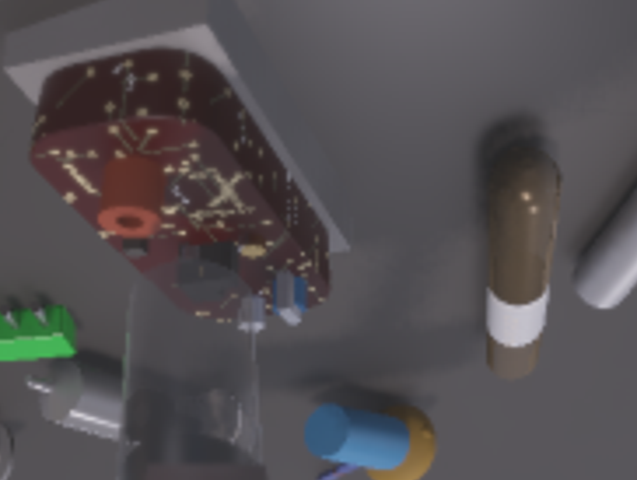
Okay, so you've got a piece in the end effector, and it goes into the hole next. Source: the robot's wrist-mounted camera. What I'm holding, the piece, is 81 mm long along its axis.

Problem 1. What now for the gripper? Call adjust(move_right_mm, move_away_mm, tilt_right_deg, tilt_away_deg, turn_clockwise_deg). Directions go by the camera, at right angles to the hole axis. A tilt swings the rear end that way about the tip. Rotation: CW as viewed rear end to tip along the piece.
adjust(-10.2, -3.6, -1, 19, 0)
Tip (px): (191, 251)
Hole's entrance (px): (130, 222)
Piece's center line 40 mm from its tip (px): (189, 453)
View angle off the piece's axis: 44 degrees
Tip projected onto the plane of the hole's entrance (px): (192, 237)
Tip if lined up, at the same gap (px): (128, 236)
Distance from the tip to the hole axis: 11 mm
